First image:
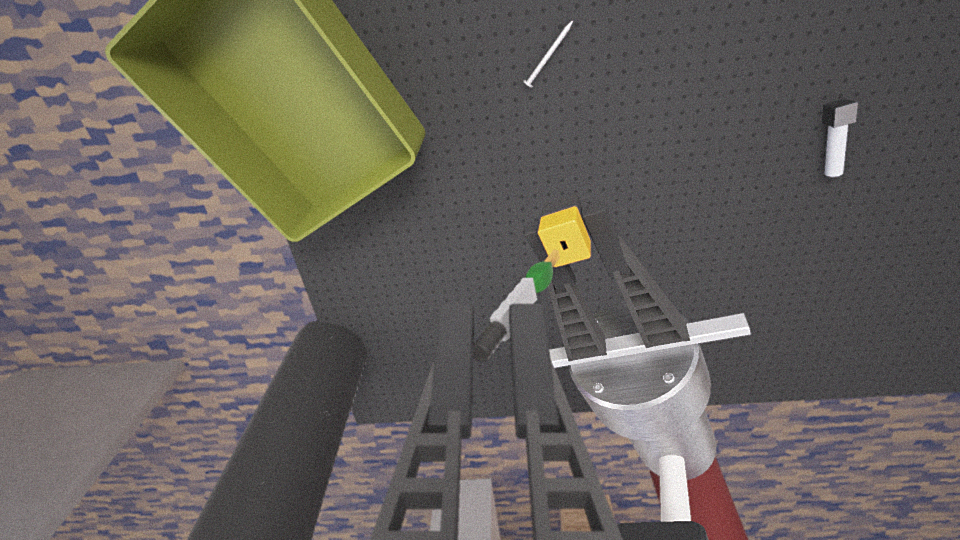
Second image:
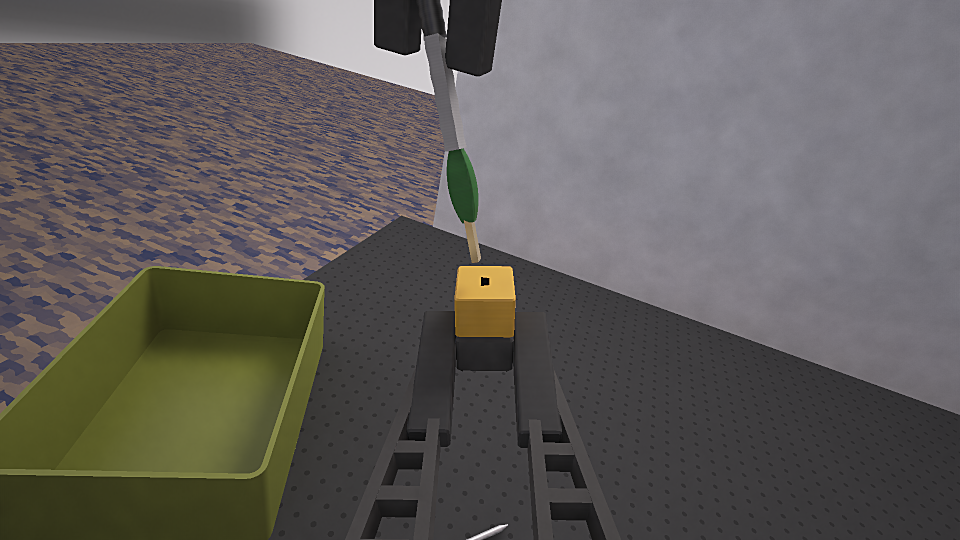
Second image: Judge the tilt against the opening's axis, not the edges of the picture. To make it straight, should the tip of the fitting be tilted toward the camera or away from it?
The tip should be tilted 13° away from the camera.

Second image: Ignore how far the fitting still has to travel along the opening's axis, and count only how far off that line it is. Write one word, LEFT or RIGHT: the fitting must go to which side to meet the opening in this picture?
RIGHT

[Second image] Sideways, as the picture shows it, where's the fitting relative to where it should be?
Too far left

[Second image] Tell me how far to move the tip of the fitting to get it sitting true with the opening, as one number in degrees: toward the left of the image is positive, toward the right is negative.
10°

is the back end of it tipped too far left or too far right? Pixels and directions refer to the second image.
left
